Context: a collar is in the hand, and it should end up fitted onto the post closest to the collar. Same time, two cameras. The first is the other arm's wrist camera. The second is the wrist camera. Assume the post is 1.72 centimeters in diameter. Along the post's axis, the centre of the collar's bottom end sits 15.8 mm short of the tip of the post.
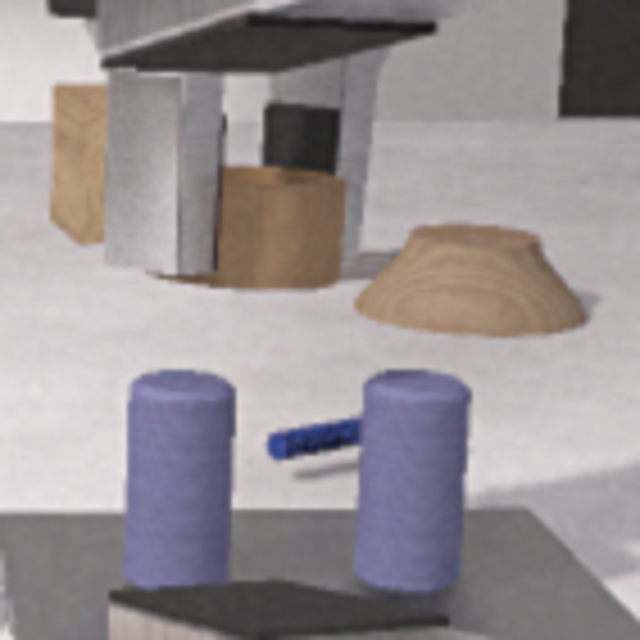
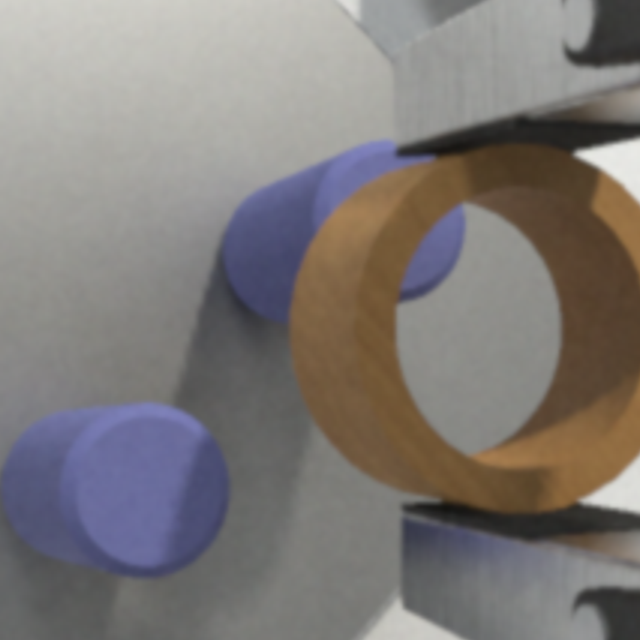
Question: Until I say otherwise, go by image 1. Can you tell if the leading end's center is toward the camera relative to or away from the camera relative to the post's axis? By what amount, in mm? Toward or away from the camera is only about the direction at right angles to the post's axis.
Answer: Away, 9.0 mm
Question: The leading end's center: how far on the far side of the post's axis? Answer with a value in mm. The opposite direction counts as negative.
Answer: 9.0
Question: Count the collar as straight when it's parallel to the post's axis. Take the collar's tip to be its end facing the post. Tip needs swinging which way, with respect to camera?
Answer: Away from the camera.
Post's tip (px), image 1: [182, 380]
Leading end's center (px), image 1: [240, 275]
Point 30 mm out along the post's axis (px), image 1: [189, 195]
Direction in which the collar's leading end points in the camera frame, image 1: [-0.05, 0.98, 0.17]
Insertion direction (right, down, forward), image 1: [-0.02, 0.98, 0.22]
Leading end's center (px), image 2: [446, 329]
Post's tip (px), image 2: [395, 220]
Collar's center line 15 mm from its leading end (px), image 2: [518, 328]
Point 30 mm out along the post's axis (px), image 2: [526, 179]
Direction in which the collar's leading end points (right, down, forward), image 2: [-0.36, 0.01, 0.93]
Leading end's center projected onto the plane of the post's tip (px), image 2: [383, 339]
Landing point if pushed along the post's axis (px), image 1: [236, 369]
